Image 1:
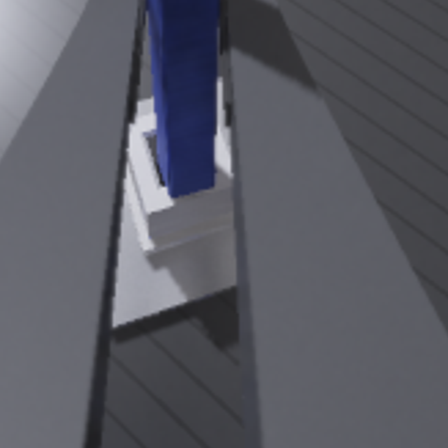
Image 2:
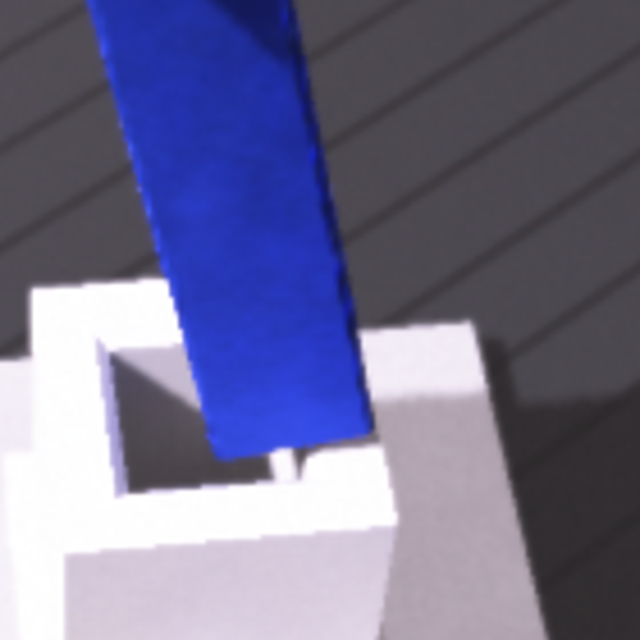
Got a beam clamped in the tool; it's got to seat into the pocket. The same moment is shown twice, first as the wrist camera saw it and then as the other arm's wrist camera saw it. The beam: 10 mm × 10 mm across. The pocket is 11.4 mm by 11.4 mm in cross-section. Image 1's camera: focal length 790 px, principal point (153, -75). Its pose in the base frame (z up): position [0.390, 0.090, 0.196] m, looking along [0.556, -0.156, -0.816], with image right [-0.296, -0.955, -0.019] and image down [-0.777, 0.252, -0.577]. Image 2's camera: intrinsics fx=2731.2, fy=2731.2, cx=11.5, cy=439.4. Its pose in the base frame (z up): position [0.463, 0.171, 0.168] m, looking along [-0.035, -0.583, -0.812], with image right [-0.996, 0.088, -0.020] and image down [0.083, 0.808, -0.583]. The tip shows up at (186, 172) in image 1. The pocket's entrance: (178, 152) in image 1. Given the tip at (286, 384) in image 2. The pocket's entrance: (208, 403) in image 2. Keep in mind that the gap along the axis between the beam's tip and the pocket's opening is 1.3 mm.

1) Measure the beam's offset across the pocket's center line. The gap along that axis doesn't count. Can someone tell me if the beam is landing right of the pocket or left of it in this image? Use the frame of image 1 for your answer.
It's landing right of it.
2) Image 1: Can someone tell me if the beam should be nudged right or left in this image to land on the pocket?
It should be nudged left.
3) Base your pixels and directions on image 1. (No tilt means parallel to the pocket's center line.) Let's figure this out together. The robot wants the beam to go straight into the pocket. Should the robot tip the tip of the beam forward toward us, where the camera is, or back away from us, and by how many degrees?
Back away from us, 12 degrees.
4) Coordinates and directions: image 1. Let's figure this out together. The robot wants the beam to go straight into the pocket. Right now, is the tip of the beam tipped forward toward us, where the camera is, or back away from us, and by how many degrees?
Forward toward us, 12 degrees.
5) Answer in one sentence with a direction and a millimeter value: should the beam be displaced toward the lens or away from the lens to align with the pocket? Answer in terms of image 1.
It should be displaced 5 mm away from the lens.
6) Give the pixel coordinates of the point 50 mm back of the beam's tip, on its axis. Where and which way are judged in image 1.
(182, 17)
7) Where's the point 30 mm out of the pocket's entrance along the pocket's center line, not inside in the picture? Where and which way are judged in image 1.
(179, 96)
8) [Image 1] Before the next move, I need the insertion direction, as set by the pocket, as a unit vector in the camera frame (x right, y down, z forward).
[0.02, 0.58, 0.82]
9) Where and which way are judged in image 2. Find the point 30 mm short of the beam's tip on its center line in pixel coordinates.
(206, 49)
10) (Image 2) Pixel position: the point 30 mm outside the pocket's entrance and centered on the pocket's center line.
(229, 73)
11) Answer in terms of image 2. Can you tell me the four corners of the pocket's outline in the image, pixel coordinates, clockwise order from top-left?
(108, 340), (284, 325), (311, 470), (128, 485)
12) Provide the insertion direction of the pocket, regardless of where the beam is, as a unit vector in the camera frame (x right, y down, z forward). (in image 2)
[0.02, 0.58, 0.81]
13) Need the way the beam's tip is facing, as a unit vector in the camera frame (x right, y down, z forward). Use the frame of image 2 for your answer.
[0.22, 0.59, 0.78]
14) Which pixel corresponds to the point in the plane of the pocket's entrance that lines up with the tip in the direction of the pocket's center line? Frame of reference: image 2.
(285, 396)
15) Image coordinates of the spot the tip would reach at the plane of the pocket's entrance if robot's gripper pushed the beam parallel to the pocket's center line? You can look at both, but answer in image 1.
(185, 174)
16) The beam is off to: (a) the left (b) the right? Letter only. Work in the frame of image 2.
b
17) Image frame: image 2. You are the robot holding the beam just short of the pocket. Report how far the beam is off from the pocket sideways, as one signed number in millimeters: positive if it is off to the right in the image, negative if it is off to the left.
+5 mm
